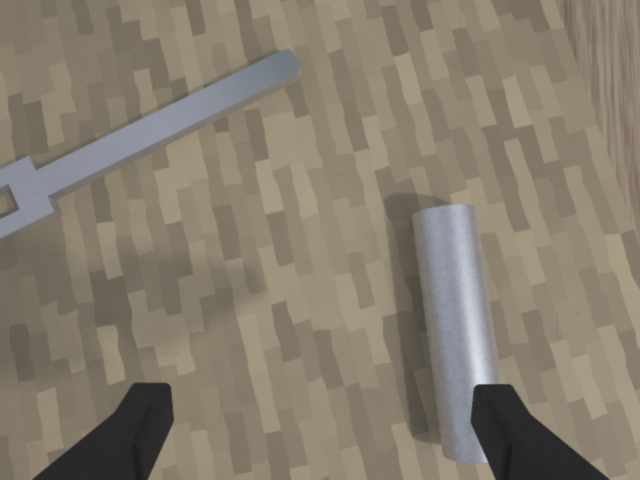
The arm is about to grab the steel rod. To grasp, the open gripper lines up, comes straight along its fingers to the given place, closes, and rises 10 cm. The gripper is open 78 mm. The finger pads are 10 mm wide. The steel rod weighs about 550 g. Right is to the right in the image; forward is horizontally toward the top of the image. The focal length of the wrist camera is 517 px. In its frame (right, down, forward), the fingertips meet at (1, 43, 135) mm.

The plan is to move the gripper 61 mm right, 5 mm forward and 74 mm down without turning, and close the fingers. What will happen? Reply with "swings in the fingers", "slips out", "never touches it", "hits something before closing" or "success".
never touches it

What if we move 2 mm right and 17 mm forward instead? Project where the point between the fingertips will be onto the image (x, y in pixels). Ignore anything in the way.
(329, 339)

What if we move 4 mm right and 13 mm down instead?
(337, 396)

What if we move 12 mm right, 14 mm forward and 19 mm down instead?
(360, 344)

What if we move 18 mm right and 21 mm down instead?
(380, 390)

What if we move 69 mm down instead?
(322, 375)

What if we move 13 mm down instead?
(322, 396)

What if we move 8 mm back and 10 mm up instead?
(322, 446)
